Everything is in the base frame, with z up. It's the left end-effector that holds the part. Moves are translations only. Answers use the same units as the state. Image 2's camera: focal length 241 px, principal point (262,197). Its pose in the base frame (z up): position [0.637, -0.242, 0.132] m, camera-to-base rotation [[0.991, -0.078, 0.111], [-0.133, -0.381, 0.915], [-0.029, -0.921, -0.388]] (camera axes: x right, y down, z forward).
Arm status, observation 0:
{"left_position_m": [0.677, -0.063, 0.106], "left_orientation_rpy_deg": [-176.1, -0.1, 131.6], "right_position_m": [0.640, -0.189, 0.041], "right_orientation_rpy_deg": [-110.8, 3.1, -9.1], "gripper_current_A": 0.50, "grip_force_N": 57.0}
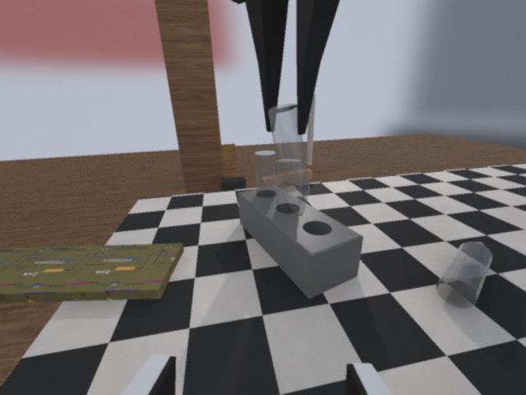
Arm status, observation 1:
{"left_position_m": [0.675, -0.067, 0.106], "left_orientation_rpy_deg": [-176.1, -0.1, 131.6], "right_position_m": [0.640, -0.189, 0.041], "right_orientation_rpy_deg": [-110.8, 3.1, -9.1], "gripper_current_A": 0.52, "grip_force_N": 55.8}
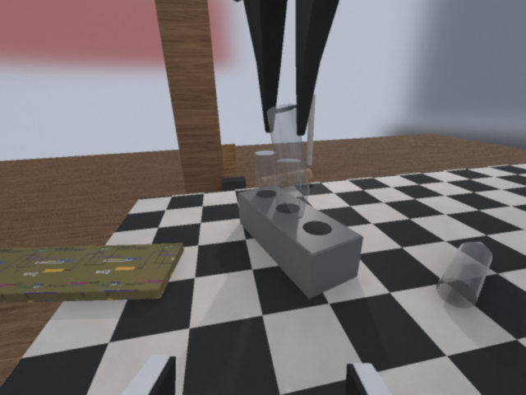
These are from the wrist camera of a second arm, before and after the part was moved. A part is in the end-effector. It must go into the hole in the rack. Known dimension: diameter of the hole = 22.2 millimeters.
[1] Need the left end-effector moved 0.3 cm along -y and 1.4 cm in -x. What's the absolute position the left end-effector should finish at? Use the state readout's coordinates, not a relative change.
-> [0.661, -0.070, 0.106]
